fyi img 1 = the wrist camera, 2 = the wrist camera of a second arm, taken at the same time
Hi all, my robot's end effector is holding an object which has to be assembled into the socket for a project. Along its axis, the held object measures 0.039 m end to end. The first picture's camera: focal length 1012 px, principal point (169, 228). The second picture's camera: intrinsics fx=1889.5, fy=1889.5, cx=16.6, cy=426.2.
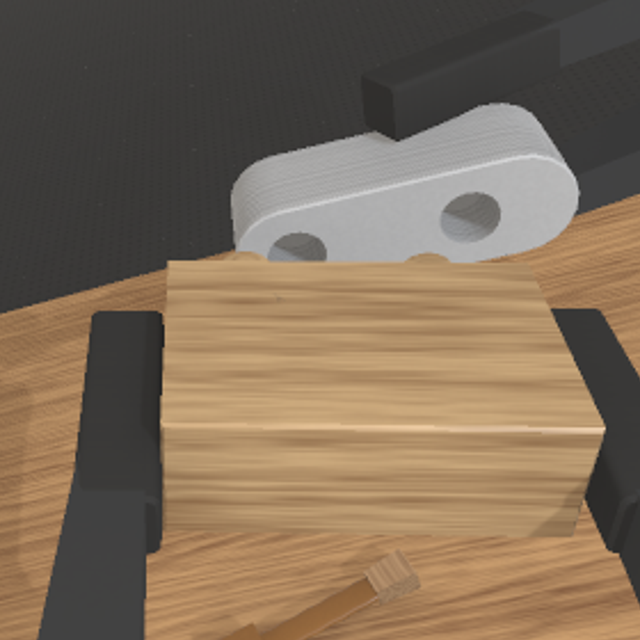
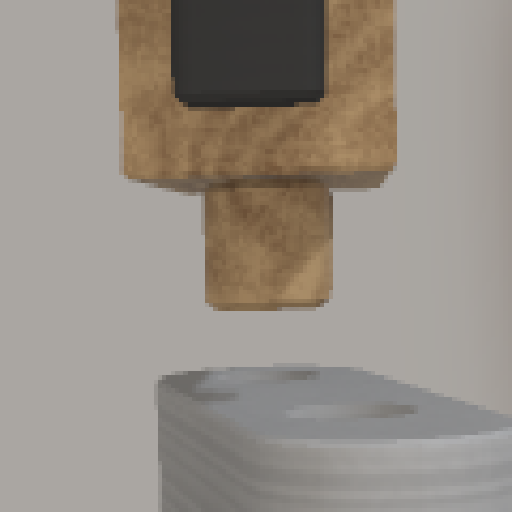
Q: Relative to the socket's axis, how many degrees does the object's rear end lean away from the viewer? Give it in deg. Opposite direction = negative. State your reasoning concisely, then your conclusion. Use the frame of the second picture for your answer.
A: If it were straight, the object would be seen about 87° from end-on
It's seen about 88° from end-on
Its rear end leans 88 - 87 = 1° away from the viewer, so its leading end points toward the viewer
Answer: 1

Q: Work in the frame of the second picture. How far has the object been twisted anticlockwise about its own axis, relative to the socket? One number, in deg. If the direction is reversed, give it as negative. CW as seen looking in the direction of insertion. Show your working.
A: Across its leading end, its midline runs from (220, 303) to (330, 300)
Matched to the socket, that would run from (221, 304) to (328, 300)
So it's rolled about 15° clockwise
Answer: -15

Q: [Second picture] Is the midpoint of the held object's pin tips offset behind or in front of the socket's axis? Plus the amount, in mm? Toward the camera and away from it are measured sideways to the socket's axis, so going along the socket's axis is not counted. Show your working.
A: The second picture: leading end at (274, 302), socket at (302, 392)
The first picture: leading end at (334, 274), socket at (382, 237)
Let g be the gap along the axis, d the offset away from the second picture's camera, and s the offset to the right in the second picture
s ≈ -1.8 mm
In the second picture it looks 6.7 mm out along the axis: 0.99 g + 0.11 d = 6.7
In the first picture it looks -7.9 mm across the axis (right is positive): -0.95 d + 0.31 s = -7.9
Solving: g = 5.9 mm, d = 7.7 mm
Answer: 7.7 mm behind

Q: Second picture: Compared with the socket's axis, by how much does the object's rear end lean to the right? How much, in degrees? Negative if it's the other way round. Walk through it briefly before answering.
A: Leading end at (274, 302)
10 mm back along its center line: (272, 166)
If it were straight, that would be at (270, 166)
The difference has a component of 1.5 px to the right
At about 13.72 px/mm, that's 1.5 / 13.72 = 0.1 mm
Its rear end leans asin(0.1 / 10) = 1° that way, so its leading end points to the left
Answer: 1

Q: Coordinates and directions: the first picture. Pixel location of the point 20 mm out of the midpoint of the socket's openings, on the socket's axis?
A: (410, 325)

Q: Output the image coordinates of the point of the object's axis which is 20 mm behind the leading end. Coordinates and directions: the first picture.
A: (352, 367)

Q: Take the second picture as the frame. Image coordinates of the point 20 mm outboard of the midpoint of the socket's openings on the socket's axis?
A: (294, 104)

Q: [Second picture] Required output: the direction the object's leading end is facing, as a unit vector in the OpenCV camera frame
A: [0.03, 0.99, 0.09]

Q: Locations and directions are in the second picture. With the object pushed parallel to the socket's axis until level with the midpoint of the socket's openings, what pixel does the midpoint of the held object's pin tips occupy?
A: (277, 382)

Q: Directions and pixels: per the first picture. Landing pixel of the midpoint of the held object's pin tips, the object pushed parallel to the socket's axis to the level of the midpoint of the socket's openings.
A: (328, 250)

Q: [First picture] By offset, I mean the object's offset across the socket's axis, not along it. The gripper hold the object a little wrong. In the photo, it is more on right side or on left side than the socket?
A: Left side

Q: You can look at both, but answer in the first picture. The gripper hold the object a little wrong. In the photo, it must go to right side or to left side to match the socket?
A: Right side
